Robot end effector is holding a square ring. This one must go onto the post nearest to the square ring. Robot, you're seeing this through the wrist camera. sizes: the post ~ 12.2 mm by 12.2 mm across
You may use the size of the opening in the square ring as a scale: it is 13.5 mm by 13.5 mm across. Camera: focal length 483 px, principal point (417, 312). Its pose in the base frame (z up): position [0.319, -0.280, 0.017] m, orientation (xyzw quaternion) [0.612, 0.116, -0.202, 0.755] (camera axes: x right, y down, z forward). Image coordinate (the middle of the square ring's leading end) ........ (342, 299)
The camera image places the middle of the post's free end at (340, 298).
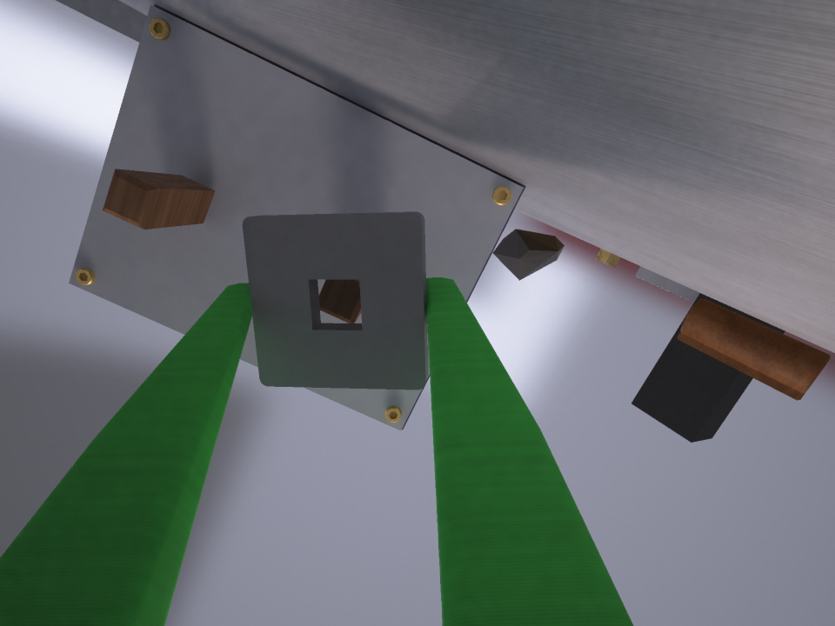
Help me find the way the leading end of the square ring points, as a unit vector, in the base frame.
[-0.06, -1.00, -0.05]
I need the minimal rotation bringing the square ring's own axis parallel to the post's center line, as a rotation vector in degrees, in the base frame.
[-3, 0, -4]
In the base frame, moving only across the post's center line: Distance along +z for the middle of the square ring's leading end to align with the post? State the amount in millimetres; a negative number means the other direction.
+0.6
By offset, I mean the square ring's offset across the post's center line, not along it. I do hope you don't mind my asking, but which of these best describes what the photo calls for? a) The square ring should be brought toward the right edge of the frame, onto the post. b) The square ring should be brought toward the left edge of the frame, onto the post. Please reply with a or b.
b
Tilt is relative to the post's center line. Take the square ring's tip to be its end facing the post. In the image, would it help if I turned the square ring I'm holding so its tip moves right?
No
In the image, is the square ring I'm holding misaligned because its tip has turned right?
Yes
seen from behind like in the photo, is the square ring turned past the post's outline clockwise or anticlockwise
anticlockwise
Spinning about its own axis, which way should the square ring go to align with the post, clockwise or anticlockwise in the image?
It should go clockwise.
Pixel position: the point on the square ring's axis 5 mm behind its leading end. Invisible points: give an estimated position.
(337, 303)
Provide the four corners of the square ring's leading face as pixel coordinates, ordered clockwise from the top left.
(253, 215), (424, 211), (428, 380), (270, 377)
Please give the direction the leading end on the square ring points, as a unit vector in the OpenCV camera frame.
[0.12, -0.24, 0.96]
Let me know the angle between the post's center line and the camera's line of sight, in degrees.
16
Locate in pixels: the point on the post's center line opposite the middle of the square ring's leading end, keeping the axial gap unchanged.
(339, 300)
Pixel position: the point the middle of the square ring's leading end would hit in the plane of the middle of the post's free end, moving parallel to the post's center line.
(344, 297)
